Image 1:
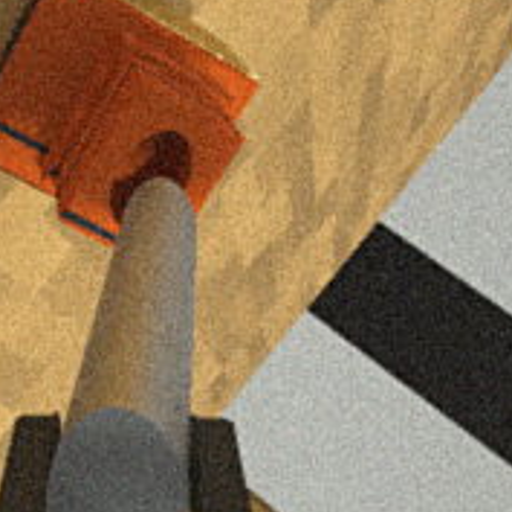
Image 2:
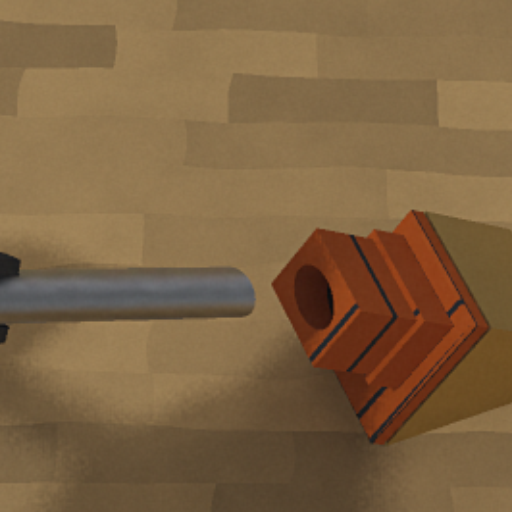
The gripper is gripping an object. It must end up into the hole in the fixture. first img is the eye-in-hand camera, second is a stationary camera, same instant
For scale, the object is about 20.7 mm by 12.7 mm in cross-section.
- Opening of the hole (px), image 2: (313, 297)
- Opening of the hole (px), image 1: (151, 181)
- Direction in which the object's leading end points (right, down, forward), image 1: [0.07, -0.34, 0.94]
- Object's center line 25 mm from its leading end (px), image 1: (150, 291)
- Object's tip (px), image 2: (235, 292)
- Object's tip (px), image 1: (158, 238)
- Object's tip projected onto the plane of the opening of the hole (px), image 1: (140, 182)
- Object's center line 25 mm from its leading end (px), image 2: (153, 293)
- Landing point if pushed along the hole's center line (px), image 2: (312, 304)
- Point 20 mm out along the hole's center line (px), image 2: (259, 288)

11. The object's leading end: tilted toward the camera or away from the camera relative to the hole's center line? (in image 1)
Away
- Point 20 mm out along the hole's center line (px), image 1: (165, 220)

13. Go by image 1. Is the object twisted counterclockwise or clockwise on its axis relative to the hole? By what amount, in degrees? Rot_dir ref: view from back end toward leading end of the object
30° counterclockwise

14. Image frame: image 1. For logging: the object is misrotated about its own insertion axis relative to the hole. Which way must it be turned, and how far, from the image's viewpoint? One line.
clockwise 30 degrees

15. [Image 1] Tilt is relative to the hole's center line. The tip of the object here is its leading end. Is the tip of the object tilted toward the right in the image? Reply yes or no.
yes

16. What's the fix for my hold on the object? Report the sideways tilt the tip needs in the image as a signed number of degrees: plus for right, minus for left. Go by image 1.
-8°

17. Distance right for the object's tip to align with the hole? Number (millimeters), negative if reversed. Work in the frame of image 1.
2.0

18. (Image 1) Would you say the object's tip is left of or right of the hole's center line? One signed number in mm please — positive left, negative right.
2.0
